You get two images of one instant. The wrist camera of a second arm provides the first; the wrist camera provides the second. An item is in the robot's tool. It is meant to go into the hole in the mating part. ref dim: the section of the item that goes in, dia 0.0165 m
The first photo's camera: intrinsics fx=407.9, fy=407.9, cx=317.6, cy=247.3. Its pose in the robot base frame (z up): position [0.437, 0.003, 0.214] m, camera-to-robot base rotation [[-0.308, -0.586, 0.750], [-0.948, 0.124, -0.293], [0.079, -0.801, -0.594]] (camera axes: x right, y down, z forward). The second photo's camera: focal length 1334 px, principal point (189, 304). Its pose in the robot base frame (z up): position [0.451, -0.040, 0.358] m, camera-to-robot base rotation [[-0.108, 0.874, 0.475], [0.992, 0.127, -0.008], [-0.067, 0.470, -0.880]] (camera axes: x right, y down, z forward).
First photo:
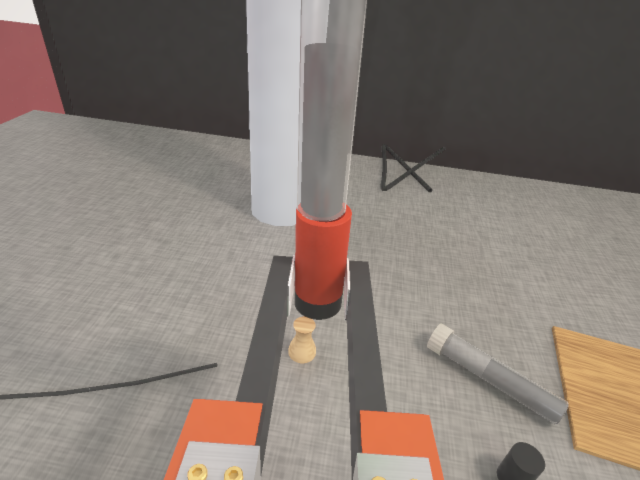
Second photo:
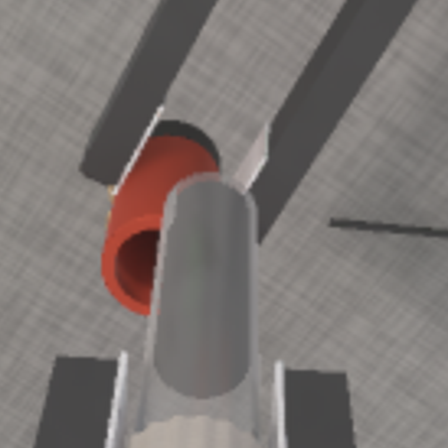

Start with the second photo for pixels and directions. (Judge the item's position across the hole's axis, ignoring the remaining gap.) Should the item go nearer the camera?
No

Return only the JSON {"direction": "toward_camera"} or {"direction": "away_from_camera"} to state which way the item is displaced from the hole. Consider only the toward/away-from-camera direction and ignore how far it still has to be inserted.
{"direction": "toward_camera"}

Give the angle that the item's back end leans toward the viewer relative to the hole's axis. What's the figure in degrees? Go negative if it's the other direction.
0

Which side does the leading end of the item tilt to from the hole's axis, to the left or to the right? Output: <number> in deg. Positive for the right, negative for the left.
0
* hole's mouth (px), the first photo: (324, 210)
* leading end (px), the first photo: (321, 209)
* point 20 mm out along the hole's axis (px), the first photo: (327, 164)
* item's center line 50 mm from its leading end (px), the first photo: (330, 48)
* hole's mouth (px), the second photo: (158, 268)
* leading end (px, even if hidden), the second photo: (210, 212)
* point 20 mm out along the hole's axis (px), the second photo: (151, 319)
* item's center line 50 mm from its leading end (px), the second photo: (201, 357)
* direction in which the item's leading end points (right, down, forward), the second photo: [0.04, -0.48, 0.88]
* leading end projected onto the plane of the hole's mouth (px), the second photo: (212, 184)
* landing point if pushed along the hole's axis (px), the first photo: (319, 240)
